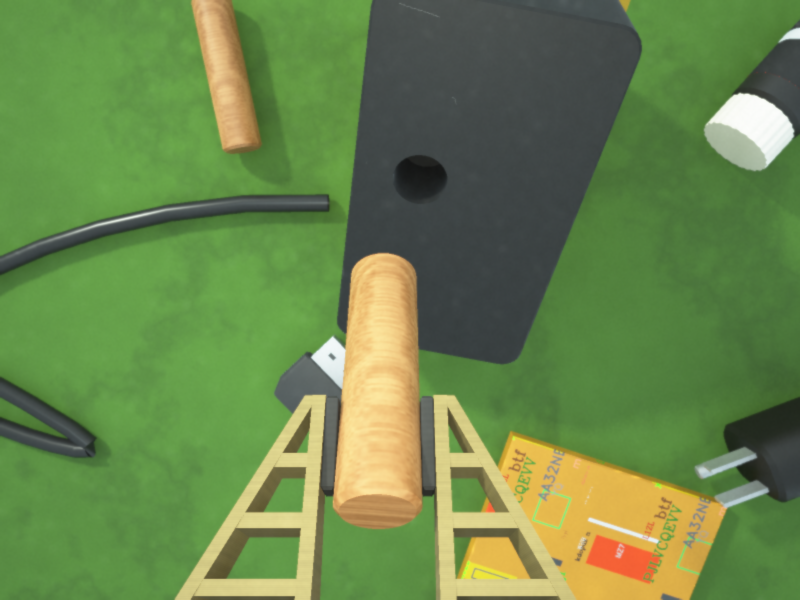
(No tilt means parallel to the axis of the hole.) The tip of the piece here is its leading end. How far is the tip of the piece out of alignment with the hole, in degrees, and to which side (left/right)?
7.2 degrees, left
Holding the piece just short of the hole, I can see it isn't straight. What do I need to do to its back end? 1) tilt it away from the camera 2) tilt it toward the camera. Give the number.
2
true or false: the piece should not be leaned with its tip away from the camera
false
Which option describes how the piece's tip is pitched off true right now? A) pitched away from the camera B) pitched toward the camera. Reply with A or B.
B
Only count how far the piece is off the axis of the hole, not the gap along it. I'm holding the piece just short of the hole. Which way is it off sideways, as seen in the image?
Left.
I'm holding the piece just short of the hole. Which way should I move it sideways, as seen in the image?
Right.
